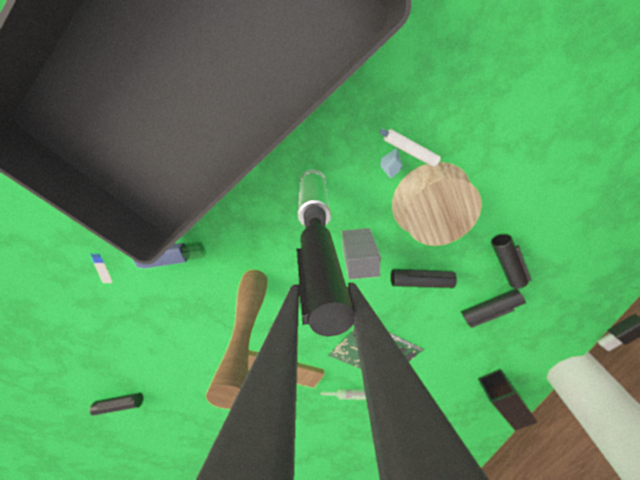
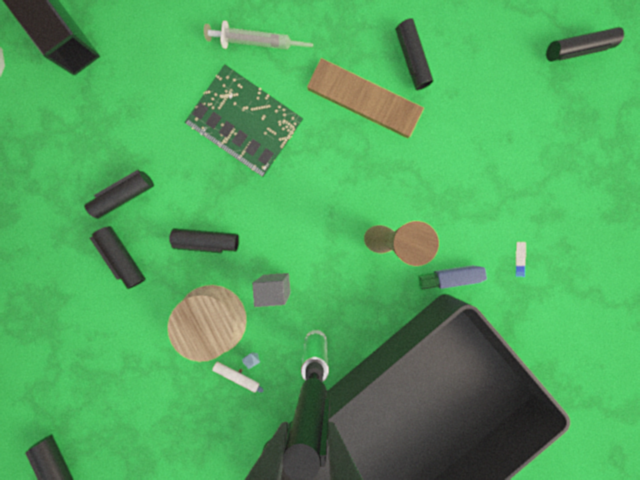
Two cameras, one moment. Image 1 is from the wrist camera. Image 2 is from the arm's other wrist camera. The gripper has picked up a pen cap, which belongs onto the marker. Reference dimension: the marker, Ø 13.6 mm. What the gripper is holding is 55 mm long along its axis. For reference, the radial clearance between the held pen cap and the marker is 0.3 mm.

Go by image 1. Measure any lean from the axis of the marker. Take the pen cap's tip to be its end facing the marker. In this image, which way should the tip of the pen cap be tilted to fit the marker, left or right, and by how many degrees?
Right, 4 degrees
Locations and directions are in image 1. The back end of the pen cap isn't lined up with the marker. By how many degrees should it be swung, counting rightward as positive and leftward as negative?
-4°
